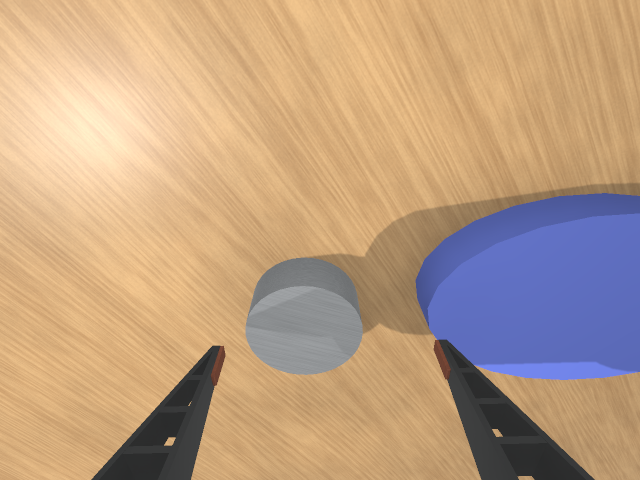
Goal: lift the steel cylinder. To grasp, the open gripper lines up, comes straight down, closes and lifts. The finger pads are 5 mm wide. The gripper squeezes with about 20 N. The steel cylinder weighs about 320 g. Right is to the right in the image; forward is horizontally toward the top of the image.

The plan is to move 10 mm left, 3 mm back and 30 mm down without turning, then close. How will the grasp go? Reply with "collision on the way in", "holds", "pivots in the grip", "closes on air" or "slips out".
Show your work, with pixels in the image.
Open fingertips: (218, 306) and (391, 301)
Their height above the table: 6 mm
Way in: clear.
The fingers overlap it by 15 mm from their tips.
Width at the pads: 49 mm
Once gripped, the pads press on it about 5° from head-on.
Weight: about 320 g
Center of mass: (304, 317), 4 mm horizontally from the middle of where it's gripped
The pads can hold that.
Answer: holds

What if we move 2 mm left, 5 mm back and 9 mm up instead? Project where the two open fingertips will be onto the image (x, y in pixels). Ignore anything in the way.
(215, 378) and (433, 372)

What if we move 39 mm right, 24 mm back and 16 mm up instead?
(328, 428) and (540, 423)

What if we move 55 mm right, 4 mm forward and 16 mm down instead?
(366, 314) and (557, 308)

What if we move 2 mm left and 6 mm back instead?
(221, 362) and (425, 356)

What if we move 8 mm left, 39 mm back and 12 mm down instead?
(223, 393) and (395, 389)

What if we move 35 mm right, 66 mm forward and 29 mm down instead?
(316, 154) and (534, 148)

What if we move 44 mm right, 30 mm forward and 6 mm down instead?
(343, 274) and (568, 267)
